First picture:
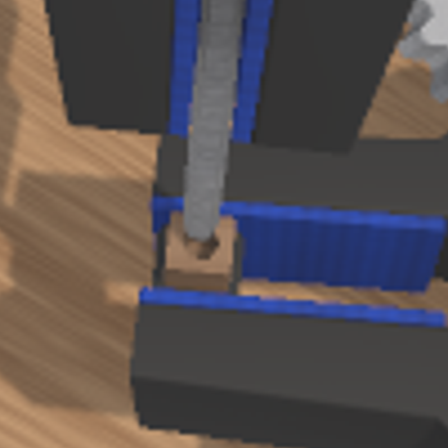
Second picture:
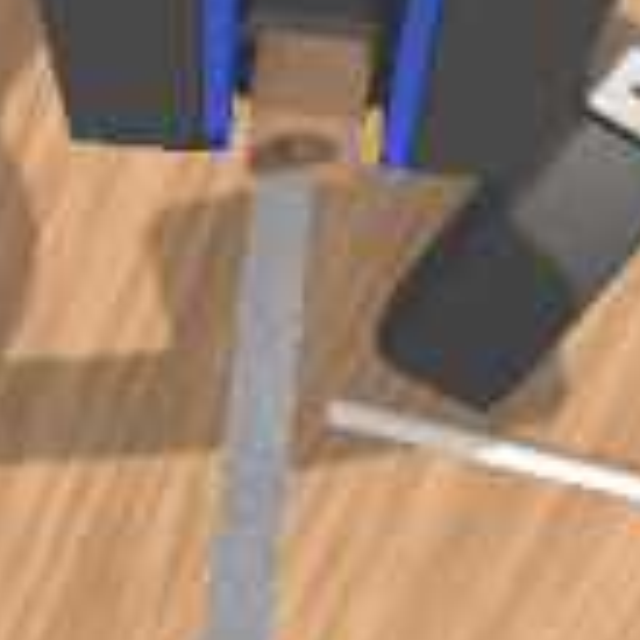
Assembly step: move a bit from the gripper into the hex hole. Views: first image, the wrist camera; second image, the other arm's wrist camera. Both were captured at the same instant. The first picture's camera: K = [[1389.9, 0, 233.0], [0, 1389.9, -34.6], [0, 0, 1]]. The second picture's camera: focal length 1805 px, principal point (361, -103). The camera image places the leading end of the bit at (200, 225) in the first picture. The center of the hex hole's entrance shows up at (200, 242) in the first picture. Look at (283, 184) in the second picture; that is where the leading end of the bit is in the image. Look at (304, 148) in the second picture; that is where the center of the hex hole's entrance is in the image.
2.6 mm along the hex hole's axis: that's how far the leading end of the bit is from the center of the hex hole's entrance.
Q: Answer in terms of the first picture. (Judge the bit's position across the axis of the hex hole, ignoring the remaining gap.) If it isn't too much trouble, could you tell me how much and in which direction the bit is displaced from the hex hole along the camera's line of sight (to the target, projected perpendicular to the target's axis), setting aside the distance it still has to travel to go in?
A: 1.1 mm away from the camera
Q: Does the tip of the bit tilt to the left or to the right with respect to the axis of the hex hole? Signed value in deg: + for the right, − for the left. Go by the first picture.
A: 0
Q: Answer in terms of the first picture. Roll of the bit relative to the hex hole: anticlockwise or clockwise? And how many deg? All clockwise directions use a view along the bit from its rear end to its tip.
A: Unclear from this view: probably between 16° clockwise and 14° anticlockwise. A closer look or another angle would help.
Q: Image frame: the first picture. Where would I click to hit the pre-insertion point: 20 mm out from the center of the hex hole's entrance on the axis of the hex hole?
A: (208, 171)
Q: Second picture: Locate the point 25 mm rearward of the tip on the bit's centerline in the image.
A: (243, 578)
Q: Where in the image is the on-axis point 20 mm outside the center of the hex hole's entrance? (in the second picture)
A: (275, 445)
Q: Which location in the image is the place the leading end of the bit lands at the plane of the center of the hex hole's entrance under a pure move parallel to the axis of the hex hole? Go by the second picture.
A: (287, 149)
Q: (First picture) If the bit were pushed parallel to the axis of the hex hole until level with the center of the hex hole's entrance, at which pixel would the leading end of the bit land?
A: (199, 234)
